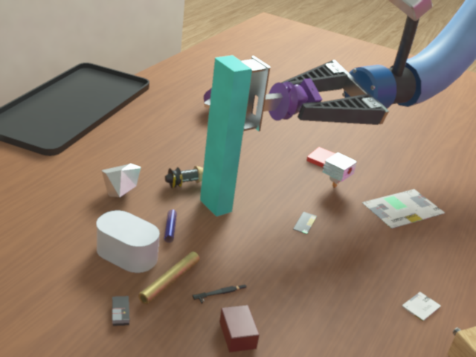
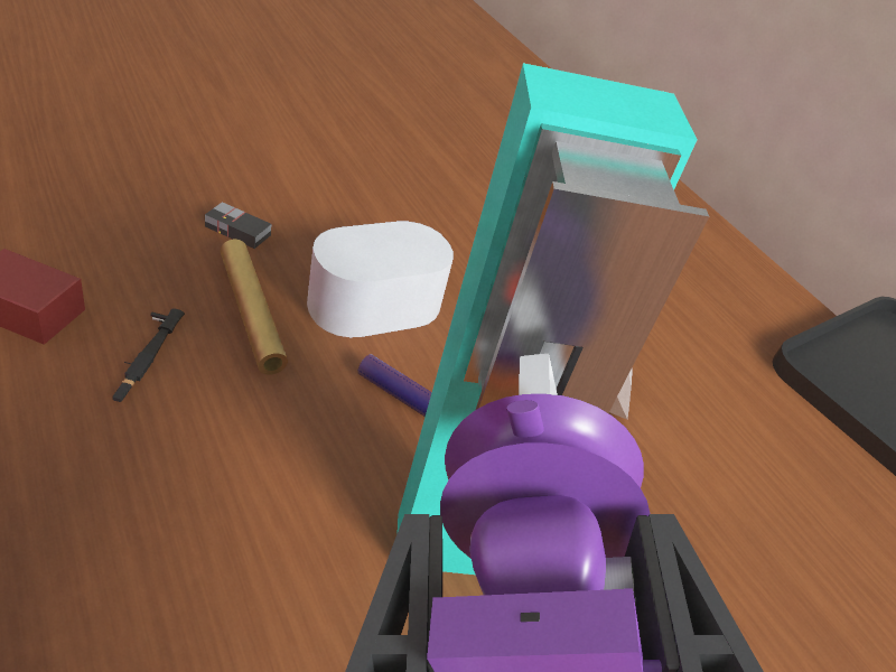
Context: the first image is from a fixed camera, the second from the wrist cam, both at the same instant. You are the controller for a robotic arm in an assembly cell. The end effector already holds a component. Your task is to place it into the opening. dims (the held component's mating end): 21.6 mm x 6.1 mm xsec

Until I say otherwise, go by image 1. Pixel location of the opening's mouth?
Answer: (256, 104)
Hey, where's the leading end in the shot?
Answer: (260, 103)
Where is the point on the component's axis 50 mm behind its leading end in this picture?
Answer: (298, 99)
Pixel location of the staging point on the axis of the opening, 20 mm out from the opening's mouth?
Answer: (271, 102)
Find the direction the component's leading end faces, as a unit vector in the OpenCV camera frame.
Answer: [-0.86, 0.15, -0.49]
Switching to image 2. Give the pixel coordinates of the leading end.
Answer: (542, 387)
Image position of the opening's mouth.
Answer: (546, 383)
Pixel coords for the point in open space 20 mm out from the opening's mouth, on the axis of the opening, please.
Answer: (555, 454)
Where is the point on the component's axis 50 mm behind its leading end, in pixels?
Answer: (545, 604)
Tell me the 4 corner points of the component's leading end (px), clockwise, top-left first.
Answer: (520, 356), (548, 353), (561, 417), (536, 419)
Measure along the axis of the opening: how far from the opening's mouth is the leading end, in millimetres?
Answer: 3.4 mm
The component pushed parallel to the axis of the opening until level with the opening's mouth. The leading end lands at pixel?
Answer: (540, 376)
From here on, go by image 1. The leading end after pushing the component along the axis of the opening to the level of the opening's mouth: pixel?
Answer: (257, 104)
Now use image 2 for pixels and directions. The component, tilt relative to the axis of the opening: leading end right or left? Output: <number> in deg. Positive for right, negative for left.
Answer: 5
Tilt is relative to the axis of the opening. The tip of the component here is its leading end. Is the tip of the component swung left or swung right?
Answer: It's swung right.
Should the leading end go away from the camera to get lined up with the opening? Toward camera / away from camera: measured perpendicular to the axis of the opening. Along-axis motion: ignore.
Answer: Yes
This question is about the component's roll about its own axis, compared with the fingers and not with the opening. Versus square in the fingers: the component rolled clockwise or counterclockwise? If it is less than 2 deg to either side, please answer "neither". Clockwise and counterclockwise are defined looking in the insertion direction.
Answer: Counterclockwise
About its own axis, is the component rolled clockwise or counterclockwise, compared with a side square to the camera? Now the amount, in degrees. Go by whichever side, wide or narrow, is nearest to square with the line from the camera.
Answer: Counterclockwise, 8 deg
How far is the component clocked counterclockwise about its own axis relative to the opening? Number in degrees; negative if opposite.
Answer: 25
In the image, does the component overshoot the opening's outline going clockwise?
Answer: No.
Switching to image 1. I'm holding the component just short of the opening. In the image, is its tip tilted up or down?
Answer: Up
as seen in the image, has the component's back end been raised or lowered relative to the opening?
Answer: it's been lowered.
